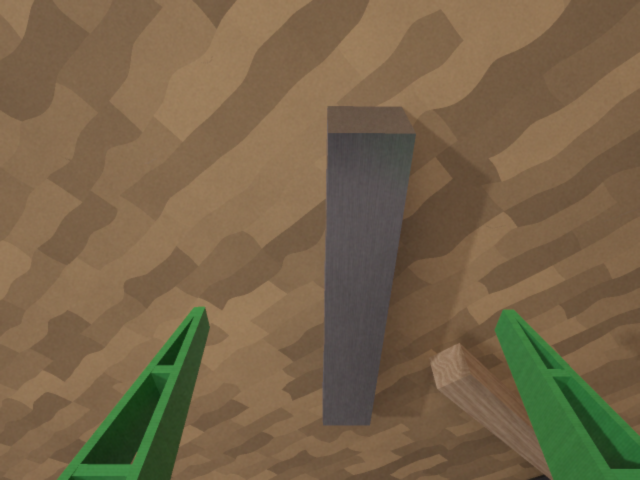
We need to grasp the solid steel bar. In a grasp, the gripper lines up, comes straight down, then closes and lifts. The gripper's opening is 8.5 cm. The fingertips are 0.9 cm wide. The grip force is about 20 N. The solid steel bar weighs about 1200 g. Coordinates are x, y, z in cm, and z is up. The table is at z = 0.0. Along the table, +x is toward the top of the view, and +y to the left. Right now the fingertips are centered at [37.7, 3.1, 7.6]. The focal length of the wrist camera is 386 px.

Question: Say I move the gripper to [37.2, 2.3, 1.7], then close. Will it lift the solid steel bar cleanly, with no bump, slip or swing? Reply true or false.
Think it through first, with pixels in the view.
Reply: Open fingertips: [261, 220] and [462, 222]
Their height above the table: 1.7 cm
Way in: clear.
The fingers overlap it by 1.1 cm from their tips.
Width at the pads: 2.9 cm
Once gripped, the pads press on it head-on.
Weight: about 1200 g
Center of mass: [353, 301], 5.1 cm horizontally from the middle of where it's gripped
That's more twist than the pads can resist.
Answer: false

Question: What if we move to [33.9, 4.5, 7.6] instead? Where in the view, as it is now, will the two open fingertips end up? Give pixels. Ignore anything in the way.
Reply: [185, 392] and [427, 394]

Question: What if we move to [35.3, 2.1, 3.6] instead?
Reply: [265, 285] and [471, 287]

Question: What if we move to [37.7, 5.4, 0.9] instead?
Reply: [191, 200] and [388, 202]
